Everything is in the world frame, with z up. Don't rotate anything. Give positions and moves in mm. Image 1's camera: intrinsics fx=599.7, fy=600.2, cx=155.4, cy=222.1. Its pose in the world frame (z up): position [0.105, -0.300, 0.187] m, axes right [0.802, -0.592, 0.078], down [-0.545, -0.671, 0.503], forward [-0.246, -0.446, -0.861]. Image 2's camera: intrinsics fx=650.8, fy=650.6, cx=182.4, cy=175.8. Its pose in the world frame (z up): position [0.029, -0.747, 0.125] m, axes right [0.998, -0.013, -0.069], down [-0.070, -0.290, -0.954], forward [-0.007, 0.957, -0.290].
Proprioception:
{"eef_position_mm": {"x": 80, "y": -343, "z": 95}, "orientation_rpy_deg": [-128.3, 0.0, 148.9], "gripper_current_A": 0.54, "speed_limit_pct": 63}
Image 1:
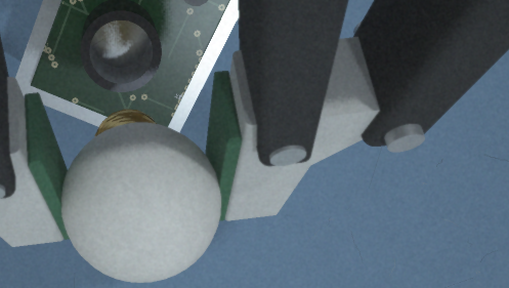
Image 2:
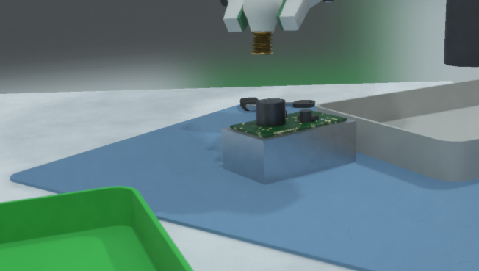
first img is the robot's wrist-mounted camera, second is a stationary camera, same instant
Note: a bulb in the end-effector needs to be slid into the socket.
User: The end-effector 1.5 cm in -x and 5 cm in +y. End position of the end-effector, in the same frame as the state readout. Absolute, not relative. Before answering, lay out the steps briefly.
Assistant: Now at {"x": 80, "y": -343, "z": 95}
Move by {"x": -15, "y": 50, "z": 0}
x: 80 - 15 = 65
y: -343 + 50 = -293
z: 95 + 0 = 95
Answer: {"x": 65, "y": -293, "z": 95}
